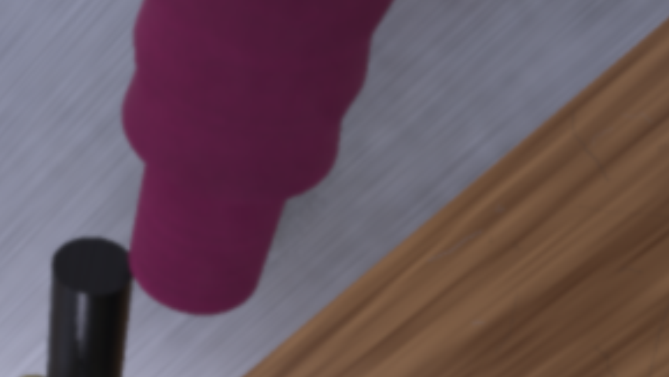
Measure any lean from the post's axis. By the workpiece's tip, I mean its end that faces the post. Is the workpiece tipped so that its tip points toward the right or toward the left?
Its tip points toward the left.

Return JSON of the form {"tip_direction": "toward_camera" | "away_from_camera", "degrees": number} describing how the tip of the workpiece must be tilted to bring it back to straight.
{"tip_direction": "toward_camera", "degrees": 7}

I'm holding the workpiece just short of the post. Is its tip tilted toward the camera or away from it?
Away from the camera.

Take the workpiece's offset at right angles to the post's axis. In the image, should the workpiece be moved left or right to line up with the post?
Left
